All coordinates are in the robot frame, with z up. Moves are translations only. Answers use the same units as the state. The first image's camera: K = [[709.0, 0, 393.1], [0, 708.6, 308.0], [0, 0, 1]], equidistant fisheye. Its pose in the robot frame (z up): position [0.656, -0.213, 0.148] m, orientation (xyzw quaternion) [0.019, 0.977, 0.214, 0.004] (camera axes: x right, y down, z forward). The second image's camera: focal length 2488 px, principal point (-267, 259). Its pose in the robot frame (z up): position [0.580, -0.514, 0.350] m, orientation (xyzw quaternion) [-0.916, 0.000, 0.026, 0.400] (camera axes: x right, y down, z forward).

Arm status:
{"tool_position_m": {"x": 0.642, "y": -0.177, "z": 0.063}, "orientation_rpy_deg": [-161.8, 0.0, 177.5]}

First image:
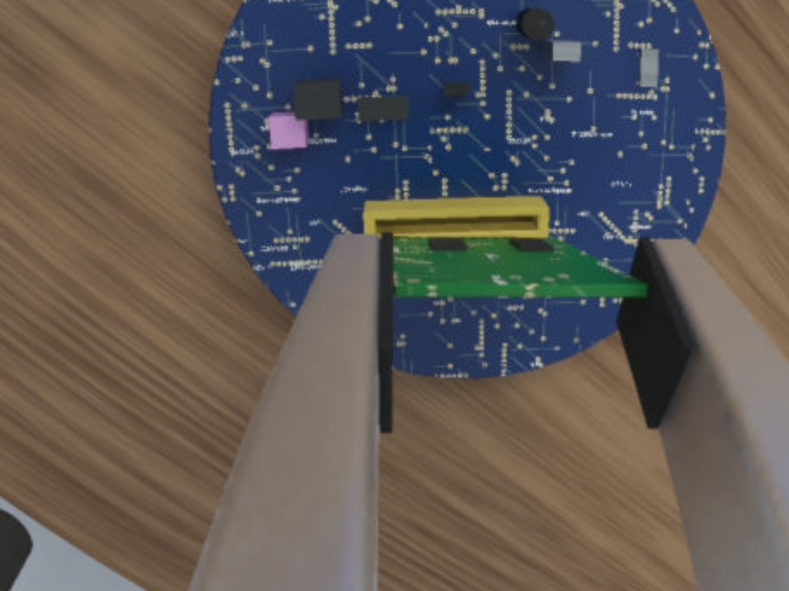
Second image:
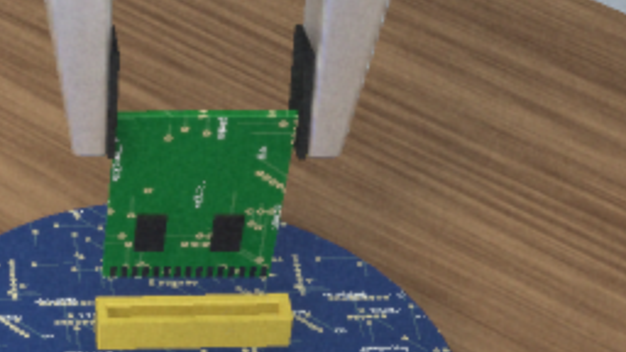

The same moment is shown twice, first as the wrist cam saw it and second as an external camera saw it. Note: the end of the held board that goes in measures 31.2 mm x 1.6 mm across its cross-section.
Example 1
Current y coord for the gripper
-0.177

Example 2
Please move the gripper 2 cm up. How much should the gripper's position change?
{"x": 0.000, "y": 0.000, "z": 0.020}
